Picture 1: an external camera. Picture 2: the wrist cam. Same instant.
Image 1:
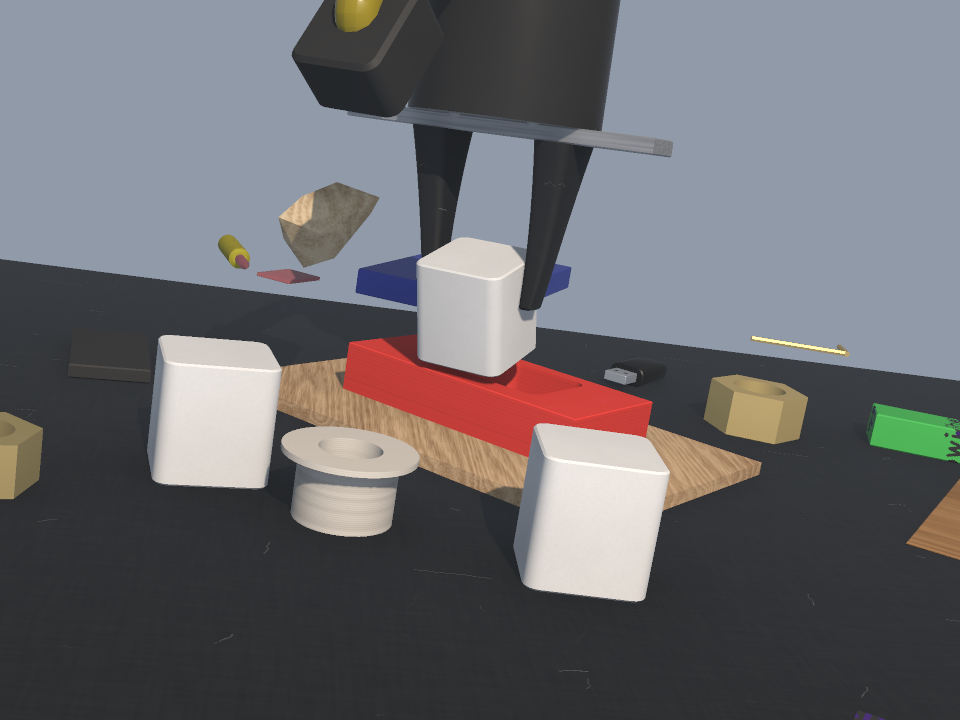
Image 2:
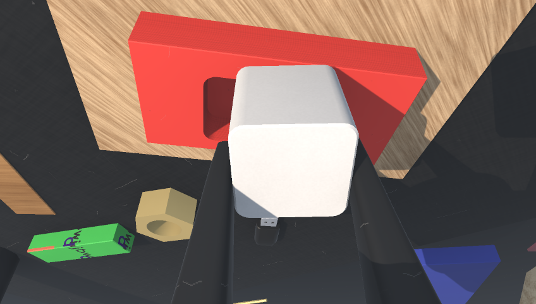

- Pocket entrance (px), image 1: [522, 377]
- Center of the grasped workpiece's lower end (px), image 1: [477, 352]
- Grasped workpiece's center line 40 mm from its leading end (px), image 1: [478, 258]
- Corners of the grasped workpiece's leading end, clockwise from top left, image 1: [415, 359], [461, 328], [537, 346], [495, 379]
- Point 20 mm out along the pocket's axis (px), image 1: [530, 329]
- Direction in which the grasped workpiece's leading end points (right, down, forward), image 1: [-0.01, 0.91, 0.42]
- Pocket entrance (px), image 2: [247, 115]
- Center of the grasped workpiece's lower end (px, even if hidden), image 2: [285, 109]
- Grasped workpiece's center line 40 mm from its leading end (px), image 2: [292, 175]
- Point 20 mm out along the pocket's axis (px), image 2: [244, 150]
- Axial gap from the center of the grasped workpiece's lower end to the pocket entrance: 7.9 mm
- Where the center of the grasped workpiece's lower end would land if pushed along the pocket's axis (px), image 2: [285, 95]
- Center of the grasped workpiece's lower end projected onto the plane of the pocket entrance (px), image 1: [474, 371]

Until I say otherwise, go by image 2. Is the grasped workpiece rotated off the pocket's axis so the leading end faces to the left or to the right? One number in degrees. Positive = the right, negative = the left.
-1

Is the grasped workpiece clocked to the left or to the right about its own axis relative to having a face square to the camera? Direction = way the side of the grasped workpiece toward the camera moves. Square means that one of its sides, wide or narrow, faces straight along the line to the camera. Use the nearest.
Right

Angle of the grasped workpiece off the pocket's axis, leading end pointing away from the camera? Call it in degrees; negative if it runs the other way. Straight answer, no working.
14

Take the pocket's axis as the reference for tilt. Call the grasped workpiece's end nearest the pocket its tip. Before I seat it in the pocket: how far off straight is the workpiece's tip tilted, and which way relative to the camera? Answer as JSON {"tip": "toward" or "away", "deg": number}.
{"tip": "away", "deg": 14}

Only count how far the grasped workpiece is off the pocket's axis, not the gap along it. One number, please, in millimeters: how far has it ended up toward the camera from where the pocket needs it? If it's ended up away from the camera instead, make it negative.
+12.0 mm

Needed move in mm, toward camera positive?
-12.0 mm

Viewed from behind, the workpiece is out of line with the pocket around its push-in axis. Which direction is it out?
Counterclockwise

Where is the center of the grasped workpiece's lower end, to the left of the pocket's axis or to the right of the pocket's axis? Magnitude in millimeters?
Right, 15.8 mm

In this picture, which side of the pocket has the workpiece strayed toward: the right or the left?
It has strayed toward the right.

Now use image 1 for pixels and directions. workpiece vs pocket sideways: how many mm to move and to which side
19.6 mm, right
